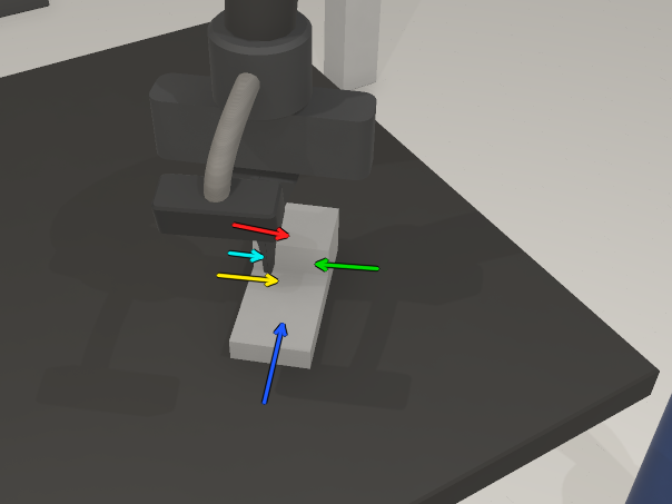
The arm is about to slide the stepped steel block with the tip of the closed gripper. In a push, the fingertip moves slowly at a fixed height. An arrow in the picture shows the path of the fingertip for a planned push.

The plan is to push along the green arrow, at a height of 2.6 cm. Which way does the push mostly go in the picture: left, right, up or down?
left

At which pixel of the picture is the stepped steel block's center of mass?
(290, 272)

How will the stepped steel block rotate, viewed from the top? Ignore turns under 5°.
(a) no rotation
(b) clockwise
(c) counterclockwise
a
